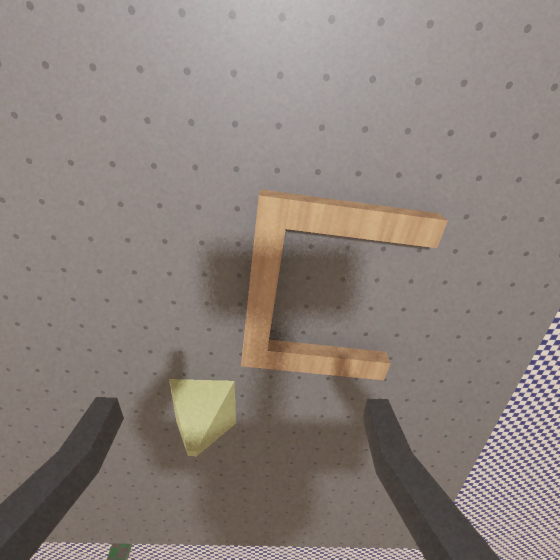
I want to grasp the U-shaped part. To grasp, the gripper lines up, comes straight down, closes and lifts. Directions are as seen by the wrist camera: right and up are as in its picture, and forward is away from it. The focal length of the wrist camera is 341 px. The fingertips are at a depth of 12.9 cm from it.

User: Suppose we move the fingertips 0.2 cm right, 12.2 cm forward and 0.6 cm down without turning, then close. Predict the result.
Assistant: A finger hits the U-shaped part on the way in.

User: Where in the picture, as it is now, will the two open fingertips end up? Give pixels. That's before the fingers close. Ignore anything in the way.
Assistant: (201, 353) and (326, 354)

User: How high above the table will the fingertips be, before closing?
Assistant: 0.4 cm

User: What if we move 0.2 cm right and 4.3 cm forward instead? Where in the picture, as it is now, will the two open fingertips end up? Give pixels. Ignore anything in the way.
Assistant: (163, 376) and (347, 377)

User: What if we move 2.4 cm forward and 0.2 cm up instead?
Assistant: (145, 384) and (351, 385)
